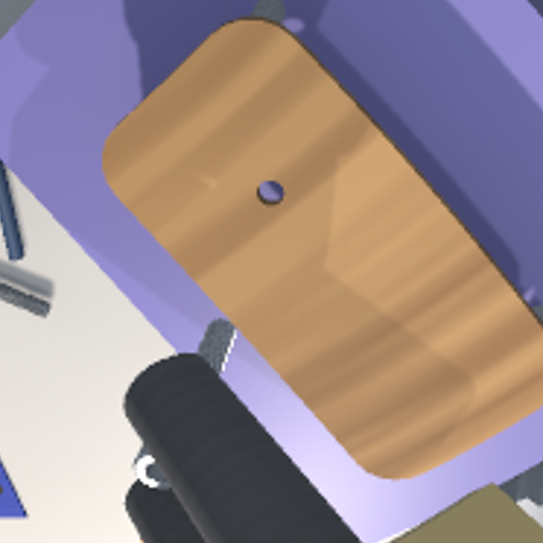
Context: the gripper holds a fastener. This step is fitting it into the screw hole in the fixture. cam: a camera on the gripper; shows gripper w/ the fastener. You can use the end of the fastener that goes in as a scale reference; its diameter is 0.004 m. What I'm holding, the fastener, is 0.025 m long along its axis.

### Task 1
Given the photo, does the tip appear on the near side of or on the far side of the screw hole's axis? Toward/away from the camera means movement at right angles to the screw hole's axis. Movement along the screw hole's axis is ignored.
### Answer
Far side
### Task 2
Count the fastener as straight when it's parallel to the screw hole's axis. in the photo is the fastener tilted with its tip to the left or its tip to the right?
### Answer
left
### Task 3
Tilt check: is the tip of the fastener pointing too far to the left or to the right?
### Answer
left
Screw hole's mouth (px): (270, 193)
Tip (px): (221, 330)
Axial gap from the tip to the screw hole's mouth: 25.6 mm
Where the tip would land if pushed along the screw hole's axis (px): (267, 225)
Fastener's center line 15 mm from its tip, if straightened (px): (182, 407)
